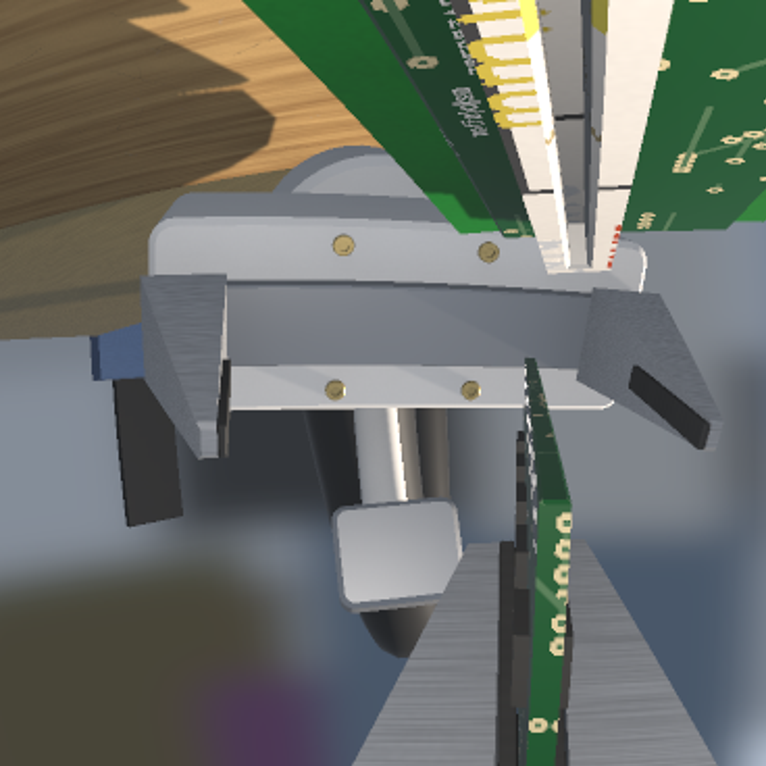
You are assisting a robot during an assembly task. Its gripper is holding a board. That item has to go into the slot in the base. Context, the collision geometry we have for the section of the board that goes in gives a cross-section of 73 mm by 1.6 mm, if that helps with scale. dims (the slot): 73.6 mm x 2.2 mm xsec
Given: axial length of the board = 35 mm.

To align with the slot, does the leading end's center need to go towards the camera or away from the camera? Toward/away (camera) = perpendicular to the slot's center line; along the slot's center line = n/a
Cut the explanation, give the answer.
towards
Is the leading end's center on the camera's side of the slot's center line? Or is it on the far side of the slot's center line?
far side
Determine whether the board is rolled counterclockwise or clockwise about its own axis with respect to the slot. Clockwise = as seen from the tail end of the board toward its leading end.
clockwise
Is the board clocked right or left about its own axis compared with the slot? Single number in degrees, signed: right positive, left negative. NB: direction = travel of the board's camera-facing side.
5
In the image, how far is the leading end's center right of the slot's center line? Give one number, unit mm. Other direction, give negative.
-4.6
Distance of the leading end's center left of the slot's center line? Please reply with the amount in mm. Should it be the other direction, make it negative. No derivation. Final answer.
4.6
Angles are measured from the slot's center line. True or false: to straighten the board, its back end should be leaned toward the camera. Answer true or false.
true
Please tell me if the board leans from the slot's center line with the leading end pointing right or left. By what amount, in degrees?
4° right
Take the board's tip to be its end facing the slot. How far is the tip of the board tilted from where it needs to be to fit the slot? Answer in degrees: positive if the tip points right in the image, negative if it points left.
+4°
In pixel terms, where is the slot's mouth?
(576, 200)
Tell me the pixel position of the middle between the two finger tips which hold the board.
(526, 555)
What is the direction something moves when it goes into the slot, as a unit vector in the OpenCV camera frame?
[-0.06, -0.99, -0.15]
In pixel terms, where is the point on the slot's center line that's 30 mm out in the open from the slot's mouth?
(594, 569)
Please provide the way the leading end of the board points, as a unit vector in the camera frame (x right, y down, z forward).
[-0.01, -0.96, -0.28]
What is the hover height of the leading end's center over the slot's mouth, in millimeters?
15.6
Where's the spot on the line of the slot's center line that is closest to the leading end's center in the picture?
(589, 392)
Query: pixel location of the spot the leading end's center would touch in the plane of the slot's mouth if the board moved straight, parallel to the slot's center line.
(526, 233)
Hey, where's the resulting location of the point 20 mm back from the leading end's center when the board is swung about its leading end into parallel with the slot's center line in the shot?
(544, 594)
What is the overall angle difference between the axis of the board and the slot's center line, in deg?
8
